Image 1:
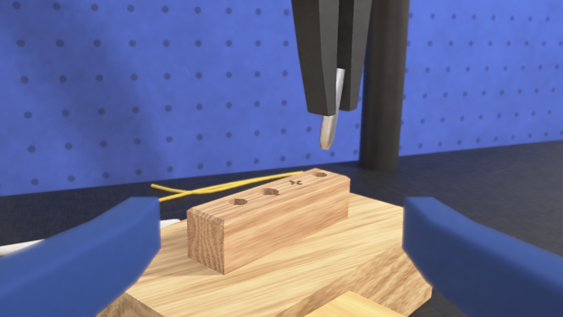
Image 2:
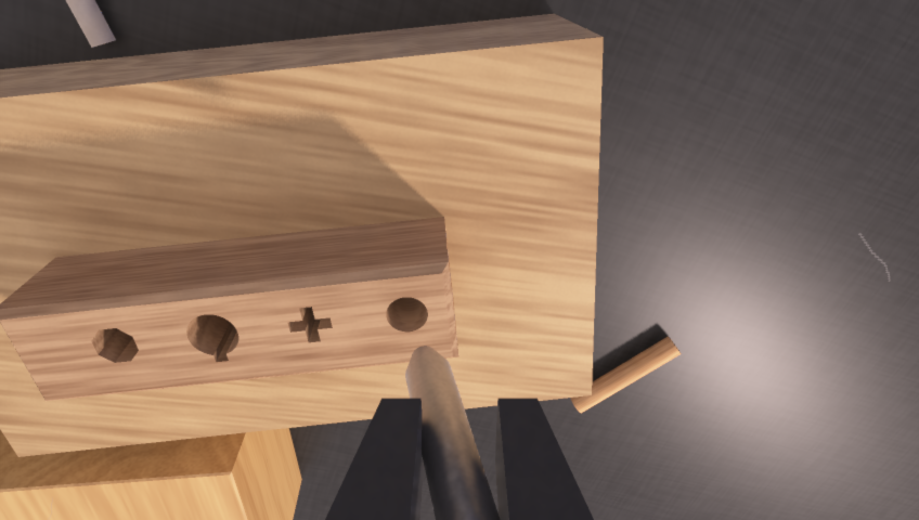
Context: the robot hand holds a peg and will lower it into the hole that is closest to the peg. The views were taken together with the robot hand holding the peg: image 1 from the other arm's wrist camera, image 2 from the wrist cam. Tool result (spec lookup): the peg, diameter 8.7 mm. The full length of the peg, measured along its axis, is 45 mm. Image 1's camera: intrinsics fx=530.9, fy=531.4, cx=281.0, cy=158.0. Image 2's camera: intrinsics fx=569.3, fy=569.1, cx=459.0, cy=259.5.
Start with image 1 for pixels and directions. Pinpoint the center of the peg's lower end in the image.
(324, 148)

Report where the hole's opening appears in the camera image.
(319, 174)

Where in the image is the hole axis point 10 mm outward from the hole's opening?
(319, 157)

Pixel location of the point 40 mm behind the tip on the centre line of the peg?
(336, 77)

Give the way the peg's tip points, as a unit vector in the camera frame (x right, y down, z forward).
[-0.15, 0.98, 0.16]

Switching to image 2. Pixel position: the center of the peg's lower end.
(423, 355)

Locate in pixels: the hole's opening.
(407, 314)

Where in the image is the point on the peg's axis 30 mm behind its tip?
(456, 478)

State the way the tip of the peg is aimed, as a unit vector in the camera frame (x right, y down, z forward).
[-0.22, -0.48, 0.85]

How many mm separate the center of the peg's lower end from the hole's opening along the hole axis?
14.5 mm

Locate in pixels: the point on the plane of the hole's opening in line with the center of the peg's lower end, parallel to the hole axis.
(423, 314)

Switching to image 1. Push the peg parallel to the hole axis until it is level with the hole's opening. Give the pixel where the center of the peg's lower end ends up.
(323, 173)

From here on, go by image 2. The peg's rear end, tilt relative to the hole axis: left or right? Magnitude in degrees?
right, 9.2°

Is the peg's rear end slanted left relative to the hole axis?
no

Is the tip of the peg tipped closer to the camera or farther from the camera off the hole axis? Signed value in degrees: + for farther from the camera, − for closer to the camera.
-0.1

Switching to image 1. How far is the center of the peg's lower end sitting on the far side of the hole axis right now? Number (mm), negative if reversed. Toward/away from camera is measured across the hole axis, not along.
+2.7

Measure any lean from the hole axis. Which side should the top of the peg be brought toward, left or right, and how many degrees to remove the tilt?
Left, 6.6°

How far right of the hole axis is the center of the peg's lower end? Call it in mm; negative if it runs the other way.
+2.4

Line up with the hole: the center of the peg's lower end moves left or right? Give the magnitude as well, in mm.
left, 2.4 mm
